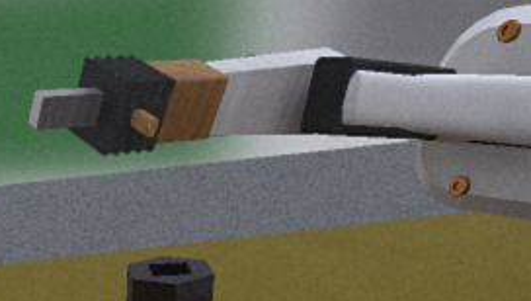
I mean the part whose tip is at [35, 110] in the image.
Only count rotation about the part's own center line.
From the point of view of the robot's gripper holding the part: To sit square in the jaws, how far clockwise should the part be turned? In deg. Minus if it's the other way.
18
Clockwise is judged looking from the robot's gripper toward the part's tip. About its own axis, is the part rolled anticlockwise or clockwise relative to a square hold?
anticlockwise
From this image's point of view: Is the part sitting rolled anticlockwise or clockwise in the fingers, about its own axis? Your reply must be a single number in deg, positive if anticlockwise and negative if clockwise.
-18
